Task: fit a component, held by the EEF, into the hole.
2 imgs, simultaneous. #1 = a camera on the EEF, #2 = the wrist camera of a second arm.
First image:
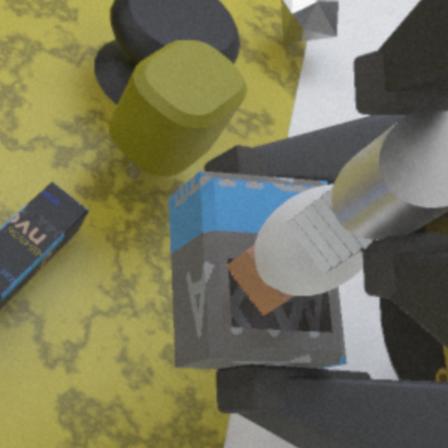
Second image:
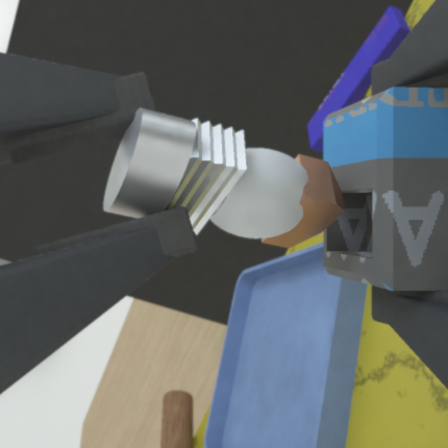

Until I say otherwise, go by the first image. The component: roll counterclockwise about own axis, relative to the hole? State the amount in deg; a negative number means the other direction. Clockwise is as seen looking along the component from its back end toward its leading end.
34
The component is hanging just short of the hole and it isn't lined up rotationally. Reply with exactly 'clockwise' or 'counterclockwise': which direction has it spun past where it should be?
counterclockwise
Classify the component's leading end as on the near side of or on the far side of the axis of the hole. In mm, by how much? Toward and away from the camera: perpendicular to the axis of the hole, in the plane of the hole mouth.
Near side, 3.6 mm
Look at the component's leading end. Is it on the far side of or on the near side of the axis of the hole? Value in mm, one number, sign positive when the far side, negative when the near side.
-3.6
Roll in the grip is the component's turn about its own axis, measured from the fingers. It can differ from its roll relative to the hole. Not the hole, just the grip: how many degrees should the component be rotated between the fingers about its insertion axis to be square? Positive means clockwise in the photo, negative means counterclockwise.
24°
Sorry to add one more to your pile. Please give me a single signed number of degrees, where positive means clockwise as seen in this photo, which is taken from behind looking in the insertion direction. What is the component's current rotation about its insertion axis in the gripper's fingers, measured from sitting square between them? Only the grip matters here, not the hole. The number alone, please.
-24
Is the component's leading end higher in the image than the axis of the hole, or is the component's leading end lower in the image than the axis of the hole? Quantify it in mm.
Higher, 4.1 mm
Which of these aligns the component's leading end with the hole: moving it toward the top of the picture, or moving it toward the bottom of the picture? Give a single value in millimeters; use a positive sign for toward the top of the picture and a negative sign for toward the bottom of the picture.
-4.1
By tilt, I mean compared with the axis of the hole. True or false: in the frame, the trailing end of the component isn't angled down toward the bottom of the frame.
True
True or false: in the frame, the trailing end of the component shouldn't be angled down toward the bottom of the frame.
False
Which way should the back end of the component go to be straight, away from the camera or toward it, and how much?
Toward the camera, 12 degrees.
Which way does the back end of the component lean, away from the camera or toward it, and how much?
Away from the camera, 12 degrees.
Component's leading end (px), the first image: (258, 280)
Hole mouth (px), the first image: (279, 295)
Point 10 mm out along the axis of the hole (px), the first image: (305, 285)
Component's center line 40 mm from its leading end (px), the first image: (404, 178)
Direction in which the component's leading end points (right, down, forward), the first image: [-0.31, 0.48, 0.82]
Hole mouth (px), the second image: (347, 222)
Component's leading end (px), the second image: (331, 211)
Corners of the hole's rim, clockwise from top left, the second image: (326, 192), (372, 188), (372, 258), (326, 251)
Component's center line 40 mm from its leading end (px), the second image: (157, 171)
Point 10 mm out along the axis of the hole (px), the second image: (301, 222)
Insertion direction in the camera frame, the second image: [1.00, 0.00, 0.09]
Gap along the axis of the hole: 1.4 mm
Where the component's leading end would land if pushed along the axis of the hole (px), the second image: (337, 211)
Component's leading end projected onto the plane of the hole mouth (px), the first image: (255, 282)
